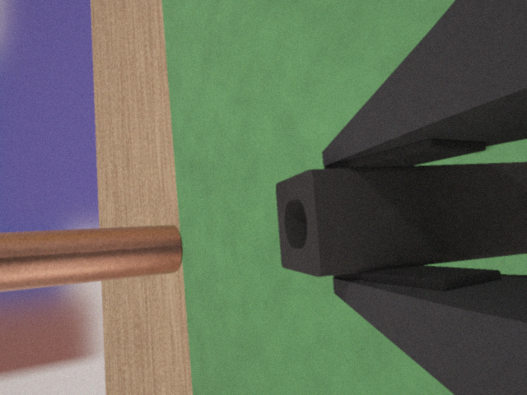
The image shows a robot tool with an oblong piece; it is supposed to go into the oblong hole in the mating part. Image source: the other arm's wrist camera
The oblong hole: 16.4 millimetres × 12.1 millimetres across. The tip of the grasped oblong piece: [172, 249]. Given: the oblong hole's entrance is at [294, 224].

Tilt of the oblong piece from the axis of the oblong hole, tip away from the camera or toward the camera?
away
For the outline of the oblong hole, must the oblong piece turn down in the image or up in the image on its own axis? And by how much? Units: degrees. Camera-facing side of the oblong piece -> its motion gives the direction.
9° down
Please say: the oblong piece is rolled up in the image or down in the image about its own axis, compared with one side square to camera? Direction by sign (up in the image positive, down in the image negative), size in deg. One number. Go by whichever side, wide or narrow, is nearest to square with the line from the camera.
+6
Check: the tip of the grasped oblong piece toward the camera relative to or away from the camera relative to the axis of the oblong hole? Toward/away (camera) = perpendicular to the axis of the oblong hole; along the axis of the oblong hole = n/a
toward
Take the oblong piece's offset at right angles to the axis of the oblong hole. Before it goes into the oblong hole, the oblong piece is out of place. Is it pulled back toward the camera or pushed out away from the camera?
Pulled back
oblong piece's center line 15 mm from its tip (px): [99, 255]
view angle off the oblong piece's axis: 73°
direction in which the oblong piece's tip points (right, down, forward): [0.86, -0.01, 0.50]
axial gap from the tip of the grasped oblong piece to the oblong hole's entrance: 30.0 mm
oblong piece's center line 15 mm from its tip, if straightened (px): [99, 255]
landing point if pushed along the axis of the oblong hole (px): [301, 238]
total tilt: 15°
